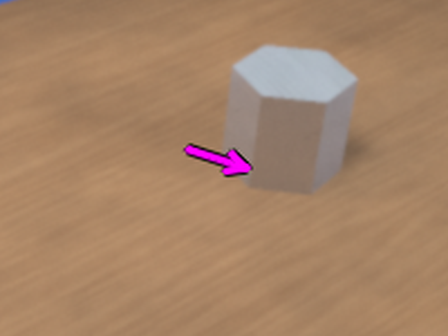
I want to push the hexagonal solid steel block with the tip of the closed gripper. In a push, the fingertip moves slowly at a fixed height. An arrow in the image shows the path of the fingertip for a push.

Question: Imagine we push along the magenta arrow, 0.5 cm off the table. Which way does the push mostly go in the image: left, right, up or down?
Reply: right

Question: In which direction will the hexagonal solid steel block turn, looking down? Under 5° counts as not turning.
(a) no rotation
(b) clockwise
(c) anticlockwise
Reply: c
